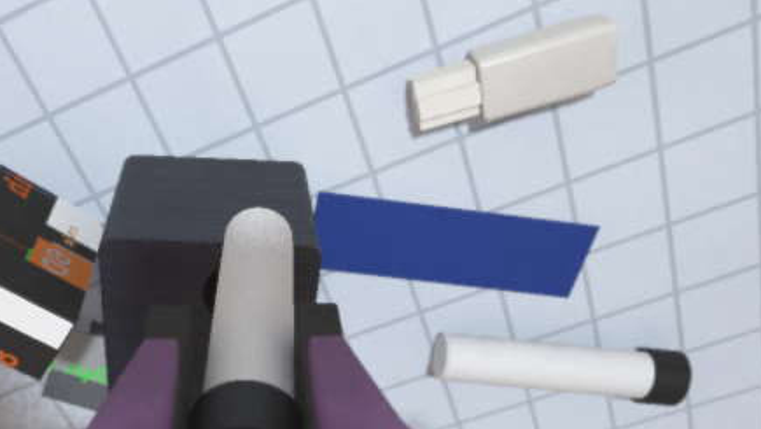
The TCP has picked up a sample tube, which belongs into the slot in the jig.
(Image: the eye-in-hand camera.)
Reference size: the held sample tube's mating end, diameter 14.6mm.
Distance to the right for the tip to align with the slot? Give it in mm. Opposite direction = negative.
-5.2
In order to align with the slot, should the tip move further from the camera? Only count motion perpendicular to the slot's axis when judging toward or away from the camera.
Yes
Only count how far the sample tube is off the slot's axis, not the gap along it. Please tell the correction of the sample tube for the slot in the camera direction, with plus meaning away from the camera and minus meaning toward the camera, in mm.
+15.1 mm
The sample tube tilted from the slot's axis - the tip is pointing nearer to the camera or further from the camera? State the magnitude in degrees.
1° further
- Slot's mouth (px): [236, 294]
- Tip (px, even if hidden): [258, 237]
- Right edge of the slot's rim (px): [270, 293]
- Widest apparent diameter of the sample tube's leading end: 61 px
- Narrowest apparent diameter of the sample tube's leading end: 55 px
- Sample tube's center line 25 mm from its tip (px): [254, 296]
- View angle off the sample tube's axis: 26°
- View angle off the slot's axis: 31°
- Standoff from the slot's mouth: 2.1 mm
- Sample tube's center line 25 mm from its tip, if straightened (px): [261, 297]
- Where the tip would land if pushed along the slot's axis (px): [258, 233]
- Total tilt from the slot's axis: 3°
